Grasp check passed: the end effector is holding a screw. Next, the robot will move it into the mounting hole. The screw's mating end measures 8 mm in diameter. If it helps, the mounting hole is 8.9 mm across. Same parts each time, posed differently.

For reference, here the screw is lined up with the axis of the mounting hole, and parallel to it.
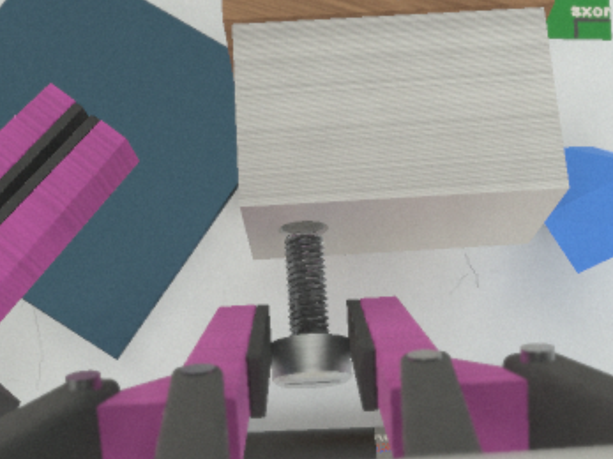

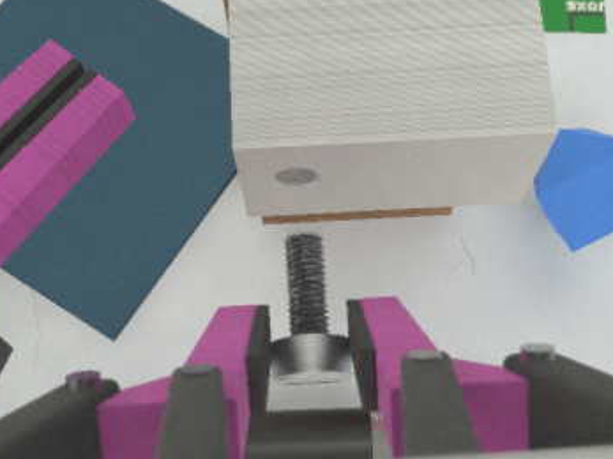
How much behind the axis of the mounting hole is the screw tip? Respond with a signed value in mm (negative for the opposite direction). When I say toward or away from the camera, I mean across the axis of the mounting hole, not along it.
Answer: 1
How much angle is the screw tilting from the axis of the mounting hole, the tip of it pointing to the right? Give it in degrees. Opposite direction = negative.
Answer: -0.4
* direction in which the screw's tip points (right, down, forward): [-0.06, -0.97, 0.25]

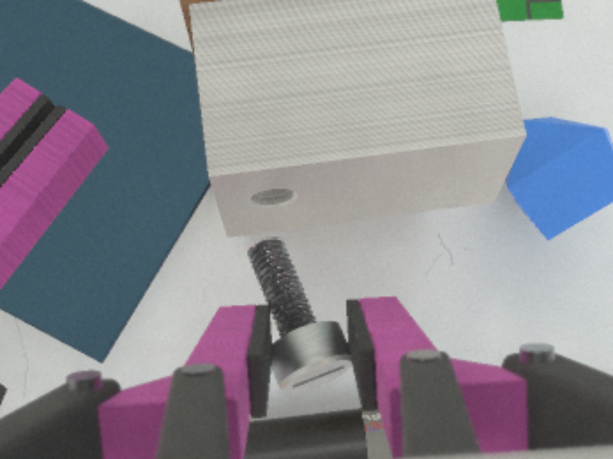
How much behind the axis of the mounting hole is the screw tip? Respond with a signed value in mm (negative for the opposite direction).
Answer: 0
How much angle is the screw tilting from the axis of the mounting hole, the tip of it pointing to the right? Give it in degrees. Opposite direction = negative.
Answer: -13.6
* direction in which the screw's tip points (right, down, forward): [-0.37, -0.86, 0.34]

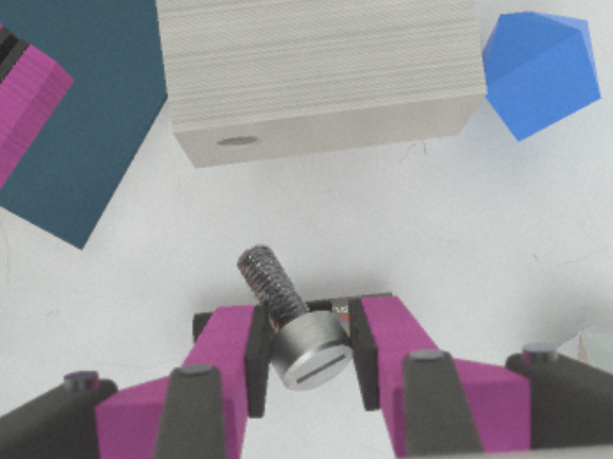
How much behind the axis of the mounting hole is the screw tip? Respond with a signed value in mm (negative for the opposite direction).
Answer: -2
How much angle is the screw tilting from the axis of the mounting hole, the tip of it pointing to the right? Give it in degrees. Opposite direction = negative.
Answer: -19.9
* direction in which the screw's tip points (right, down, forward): [-0.47, -0.74, 0.48]

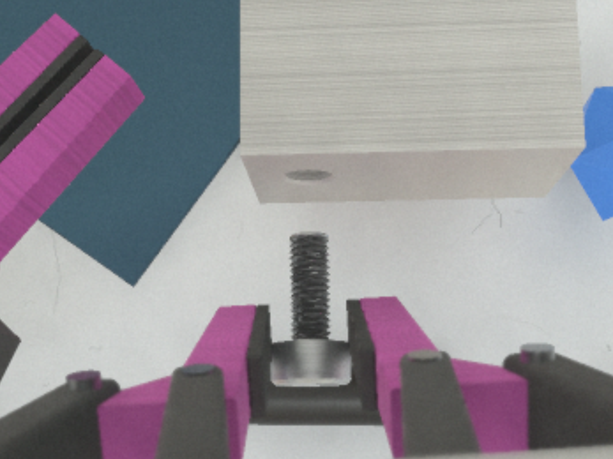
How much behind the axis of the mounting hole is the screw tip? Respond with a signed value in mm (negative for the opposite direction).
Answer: 5
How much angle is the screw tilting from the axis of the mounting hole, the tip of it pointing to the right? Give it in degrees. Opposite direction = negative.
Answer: -0.1
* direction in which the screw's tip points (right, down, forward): [-0.02, -0.99, 0.15]

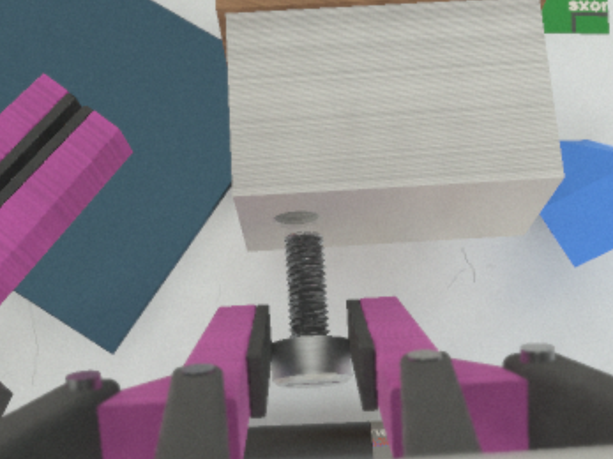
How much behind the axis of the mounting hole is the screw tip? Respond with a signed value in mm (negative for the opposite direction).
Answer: 1
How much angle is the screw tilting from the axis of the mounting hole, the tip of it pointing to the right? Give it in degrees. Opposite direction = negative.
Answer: 0.1
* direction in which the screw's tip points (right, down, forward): [-0.06, -0.97, 0.22]

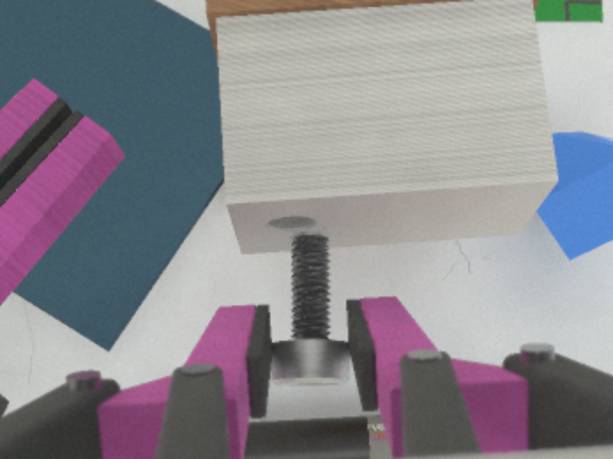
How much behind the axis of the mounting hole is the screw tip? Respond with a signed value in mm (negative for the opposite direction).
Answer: 0
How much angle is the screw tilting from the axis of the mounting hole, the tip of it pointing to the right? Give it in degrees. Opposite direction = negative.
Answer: 4.0
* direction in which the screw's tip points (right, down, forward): [-0.01, -0.99, 0.16]
